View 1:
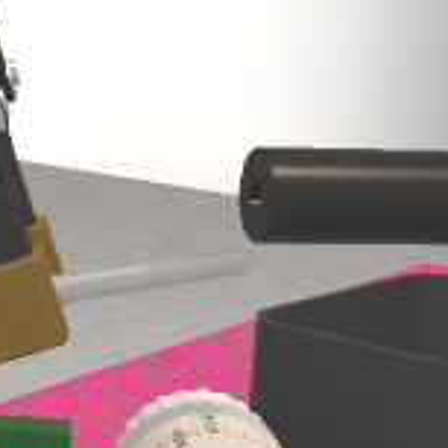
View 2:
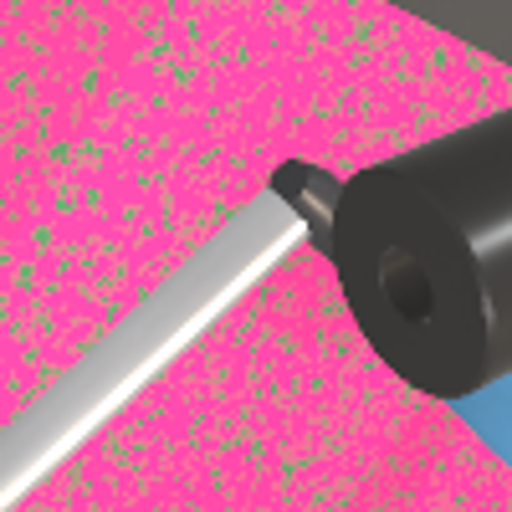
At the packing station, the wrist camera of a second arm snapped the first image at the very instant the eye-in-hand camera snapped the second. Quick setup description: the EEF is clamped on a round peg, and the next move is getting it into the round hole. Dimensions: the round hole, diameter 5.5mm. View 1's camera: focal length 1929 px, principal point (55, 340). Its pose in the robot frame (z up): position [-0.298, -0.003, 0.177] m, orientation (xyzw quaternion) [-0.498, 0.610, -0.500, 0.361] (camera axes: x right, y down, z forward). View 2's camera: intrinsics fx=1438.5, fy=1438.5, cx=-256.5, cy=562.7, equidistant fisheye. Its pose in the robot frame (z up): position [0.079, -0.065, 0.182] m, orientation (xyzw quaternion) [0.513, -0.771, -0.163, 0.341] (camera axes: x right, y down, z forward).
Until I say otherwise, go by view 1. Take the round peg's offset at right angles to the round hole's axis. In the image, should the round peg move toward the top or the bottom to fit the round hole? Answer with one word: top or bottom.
top

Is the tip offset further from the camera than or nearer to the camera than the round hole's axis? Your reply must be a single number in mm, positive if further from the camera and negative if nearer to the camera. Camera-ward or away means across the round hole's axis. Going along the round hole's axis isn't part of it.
3

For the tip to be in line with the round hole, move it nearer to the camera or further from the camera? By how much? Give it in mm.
3 mm nearer

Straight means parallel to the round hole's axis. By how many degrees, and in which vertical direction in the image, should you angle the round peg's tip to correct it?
6° down

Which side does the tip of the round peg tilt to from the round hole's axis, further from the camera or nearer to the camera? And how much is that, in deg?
25° further

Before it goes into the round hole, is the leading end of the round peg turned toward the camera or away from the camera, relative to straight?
away
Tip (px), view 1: (242, 260)
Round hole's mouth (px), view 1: (254, 195)
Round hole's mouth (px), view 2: (405, 286)
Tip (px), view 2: (286, 212)
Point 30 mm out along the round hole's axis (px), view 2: (40, 461)
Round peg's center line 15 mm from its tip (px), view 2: (141, 347)
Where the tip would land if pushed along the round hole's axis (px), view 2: (299, 207)
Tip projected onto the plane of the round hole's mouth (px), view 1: (248, 260)

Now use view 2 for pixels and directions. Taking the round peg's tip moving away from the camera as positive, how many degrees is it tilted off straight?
-19°

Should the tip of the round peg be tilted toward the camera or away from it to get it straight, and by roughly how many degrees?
Away from the camera, 19°
